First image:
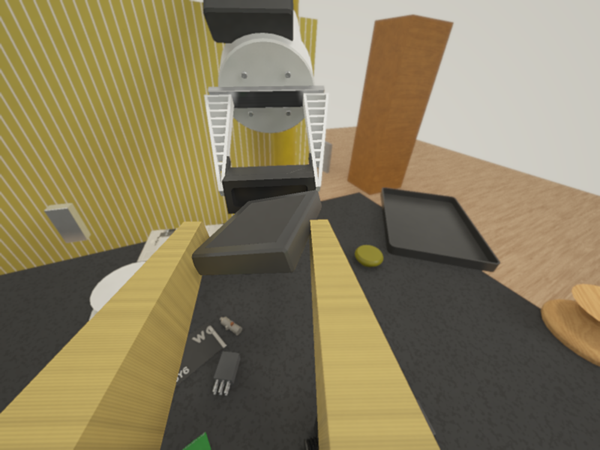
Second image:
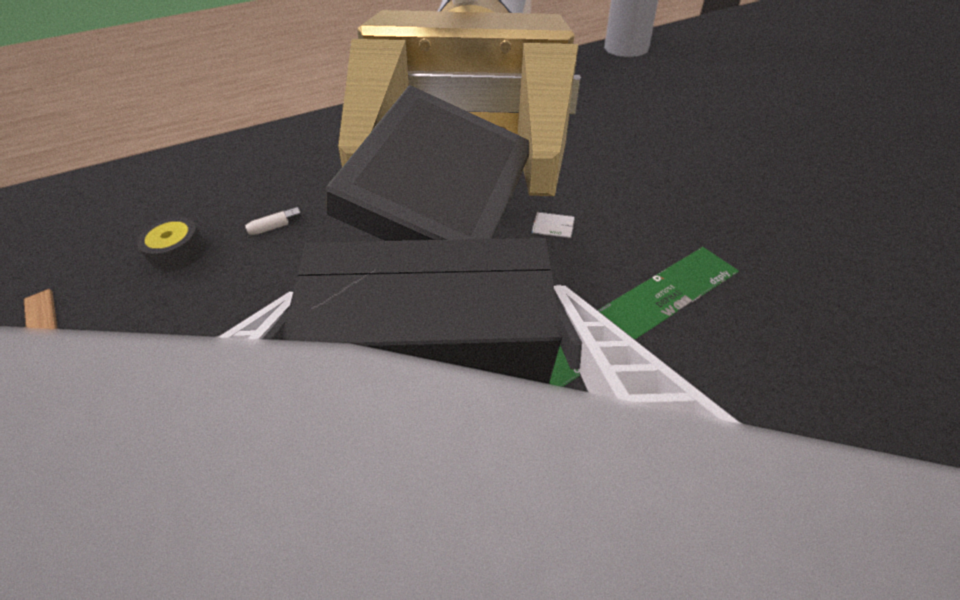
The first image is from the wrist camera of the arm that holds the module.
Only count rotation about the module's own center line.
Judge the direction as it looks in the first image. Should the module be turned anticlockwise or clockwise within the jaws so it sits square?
clockwise
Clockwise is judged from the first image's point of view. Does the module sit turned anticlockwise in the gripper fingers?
yes
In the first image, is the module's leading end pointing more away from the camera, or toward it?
away
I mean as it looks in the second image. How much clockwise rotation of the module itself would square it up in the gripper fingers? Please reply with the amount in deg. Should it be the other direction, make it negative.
-16
